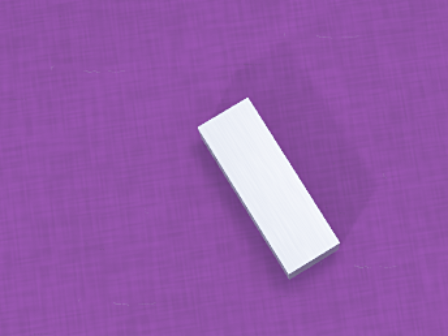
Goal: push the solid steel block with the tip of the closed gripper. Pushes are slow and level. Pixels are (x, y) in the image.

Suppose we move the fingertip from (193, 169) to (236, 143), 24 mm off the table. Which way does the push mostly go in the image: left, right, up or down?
right

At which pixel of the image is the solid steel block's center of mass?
(268, 189)

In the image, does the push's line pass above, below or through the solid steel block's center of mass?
Above it

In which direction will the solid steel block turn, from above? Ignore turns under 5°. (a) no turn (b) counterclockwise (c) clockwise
c
